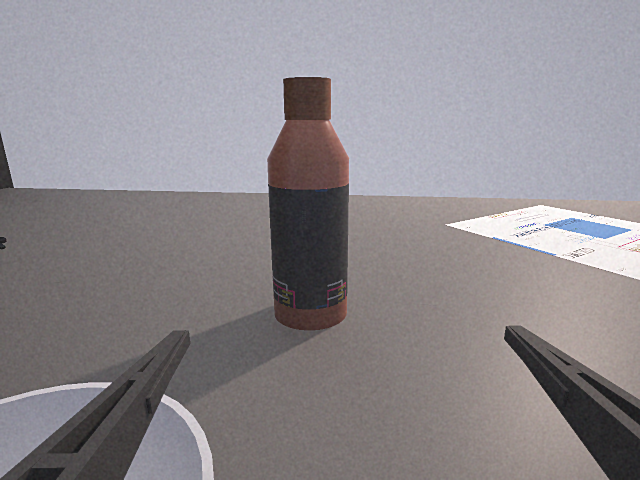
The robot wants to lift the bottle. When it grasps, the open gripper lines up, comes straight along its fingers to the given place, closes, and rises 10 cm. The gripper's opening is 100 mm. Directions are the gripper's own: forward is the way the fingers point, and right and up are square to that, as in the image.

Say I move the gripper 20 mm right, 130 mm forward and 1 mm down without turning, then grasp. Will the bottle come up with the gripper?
No

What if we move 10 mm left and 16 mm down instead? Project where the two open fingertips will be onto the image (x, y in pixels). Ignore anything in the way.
(166, 380) and (469, 375)

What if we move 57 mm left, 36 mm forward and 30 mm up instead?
(58, 217) and (322, 214)
